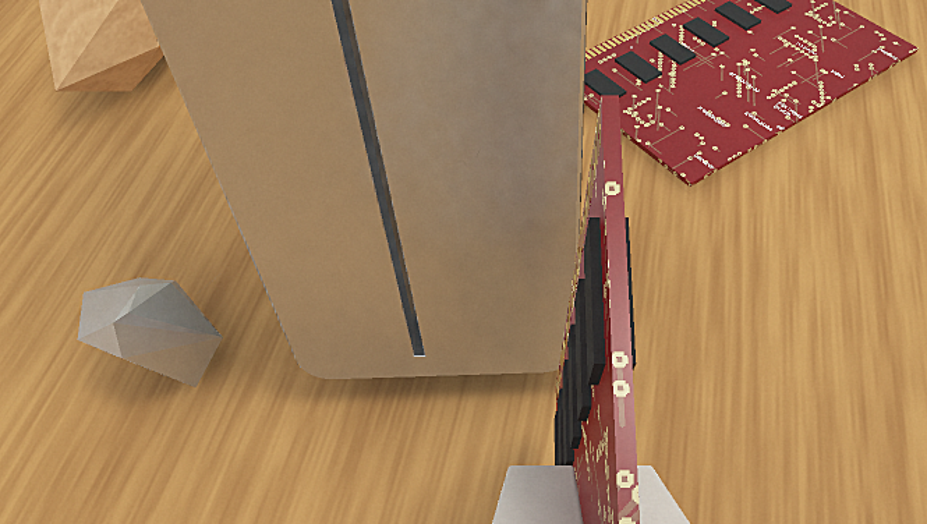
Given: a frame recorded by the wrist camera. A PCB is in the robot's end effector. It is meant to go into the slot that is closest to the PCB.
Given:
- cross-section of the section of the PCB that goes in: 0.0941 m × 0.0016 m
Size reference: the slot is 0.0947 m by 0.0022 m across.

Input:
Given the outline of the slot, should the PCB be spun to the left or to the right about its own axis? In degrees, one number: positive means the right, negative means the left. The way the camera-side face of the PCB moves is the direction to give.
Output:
-2
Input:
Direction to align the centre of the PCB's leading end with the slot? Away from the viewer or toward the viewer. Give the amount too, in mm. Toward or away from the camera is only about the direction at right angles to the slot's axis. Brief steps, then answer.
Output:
Leading end at (575, 293), slot at (382, 191)
Gap along the axis ≈ 26.0 mm
Pushed straight in, it lands at (566, 167)
Its miss has a component of 29.7 px toward the viewer
Scale that way ≈ 4.54 px/mm
Offset = 29.7 / 4.54 = 6.5 mm
Answer: away, 6.5 mm
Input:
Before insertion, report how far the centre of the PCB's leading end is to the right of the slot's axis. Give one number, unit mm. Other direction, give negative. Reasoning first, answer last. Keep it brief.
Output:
Leading end at (575, 293), slot at (382, 191)
Gap along the axis ≈ 26.0 mm
Pushed straight in, it lands at (566, 167)
Its miss has a component of 183.7 px to the right
Scale that way ≈ 6.16 px/mm
Offset = 183.7 / 6.16 = 29.8 mm
Answer: 29.8
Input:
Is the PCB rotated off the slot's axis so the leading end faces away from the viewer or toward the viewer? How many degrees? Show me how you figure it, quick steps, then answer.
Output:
If it were straight, the PCB would be seen about 51° from end-on
It's seen about 68° from end-on
Its tail end leans 68 - 51 = 17° away from the viewer, so its leading end points toward the viewer
Answer: toward, 17°
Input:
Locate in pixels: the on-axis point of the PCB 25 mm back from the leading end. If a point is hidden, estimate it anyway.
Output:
(580, 468)
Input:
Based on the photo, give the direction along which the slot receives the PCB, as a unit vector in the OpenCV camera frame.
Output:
[-0.01, -0.80, 0.60]
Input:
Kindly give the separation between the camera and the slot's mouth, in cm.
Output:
14.3 cm
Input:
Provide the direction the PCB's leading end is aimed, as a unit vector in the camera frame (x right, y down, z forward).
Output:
[0.00, -0.94, 0.35]
